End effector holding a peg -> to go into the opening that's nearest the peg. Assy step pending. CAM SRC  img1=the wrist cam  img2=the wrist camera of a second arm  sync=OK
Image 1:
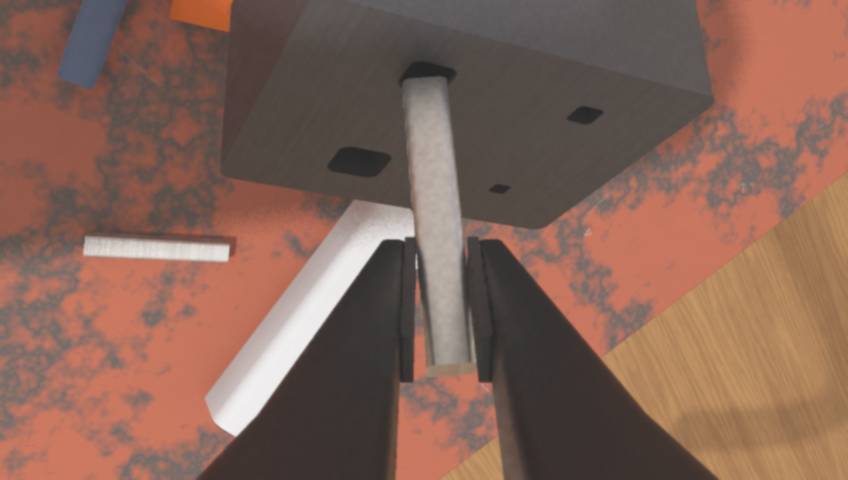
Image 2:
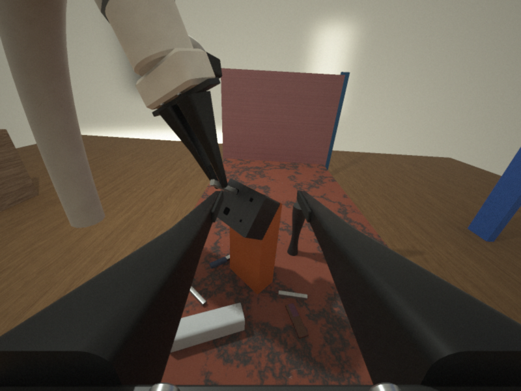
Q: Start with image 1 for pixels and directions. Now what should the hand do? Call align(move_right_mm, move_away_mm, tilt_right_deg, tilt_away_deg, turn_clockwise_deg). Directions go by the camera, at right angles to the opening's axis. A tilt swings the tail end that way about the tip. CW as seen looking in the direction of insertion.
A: align(0.5, -1.0, -3, -2, 25)
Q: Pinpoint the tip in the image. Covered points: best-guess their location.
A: [424, 89]
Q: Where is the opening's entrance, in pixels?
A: [427, 78]
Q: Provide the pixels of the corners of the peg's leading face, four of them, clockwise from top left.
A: [402, 79], [447, 75], [446, 99], [403, 102]
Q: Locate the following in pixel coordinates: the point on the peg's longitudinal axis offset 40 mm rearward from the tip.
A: [445, 308]
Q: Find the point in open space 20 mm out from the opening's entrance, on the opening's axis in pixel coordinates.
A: [431, 180]
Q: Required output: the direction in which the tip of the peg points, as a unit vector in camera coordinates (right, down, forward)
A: [-0.08, -0.92, 0.37]
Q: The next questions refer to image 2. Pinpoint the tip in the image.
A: [235, 191]
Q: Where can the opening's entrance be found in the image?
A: [236, 191]
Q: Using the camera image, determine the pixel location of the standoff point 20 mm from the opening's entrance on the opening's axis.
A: [227, 187]
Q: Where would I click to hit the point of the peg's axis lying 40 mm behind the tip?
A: [217, 184]
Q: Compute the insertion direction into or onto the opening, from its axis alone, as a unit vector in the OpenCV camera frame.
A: [0.56, 0.28, 0.78]
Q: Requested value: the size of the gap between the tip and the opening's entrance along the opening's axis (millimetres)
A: 1.6 mm
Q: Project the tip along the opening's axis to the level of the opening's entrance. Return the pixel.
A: [236, 192]
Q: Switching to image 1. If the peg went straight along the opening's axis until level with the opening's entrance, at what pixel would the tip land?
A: [424, 81]
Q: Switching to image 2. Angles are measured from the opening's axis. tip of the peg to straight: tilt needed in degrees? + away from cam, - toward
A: -3°
